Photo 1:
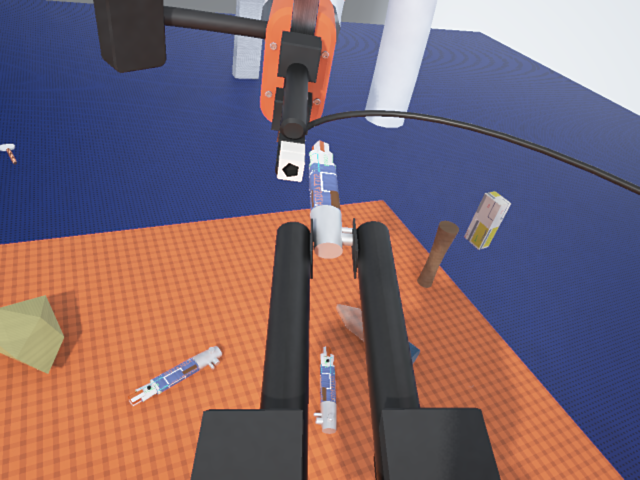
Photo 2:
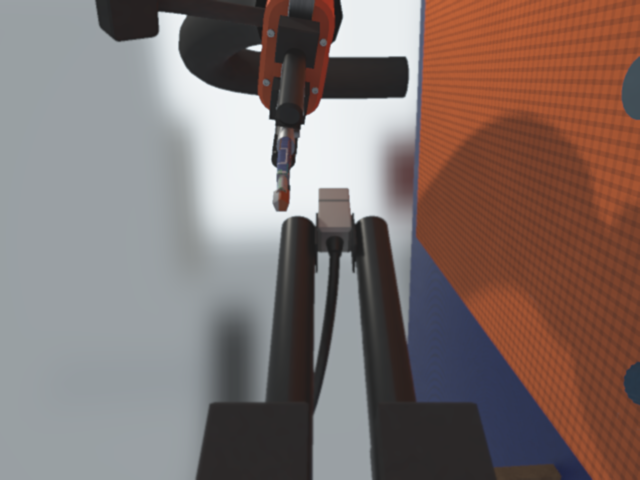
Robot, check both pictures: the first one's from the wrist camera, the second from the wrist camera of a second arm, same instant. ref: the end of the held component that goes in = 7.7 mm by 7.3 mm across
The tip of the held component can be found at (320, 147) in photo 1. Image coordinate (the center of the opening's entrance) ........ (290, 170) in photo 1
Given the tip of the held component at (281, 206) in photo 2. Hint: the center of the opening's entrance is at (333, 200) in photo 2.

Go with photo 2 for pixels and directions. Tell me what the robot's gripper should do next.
Shift the held component 0.0212 m right and 0.0126 m closer to the camera. Then push it straight in.
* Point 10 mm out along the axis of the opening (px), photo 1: (290, 181)
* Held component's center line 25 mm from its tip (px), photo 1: (323, 178)
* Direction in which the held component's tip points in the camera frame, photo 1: [-0.04, -0.66, 0.75]
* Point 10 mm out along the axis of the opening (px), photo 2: (332, 185)
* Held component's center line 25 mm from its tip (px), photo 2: (283, 173)
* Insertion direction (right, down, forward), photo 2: [0.00, 0.68, -0.73]
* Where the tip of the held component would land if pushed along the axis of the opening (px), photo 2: (279, 222)
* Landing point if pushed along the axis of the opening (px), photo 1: (320, 135)
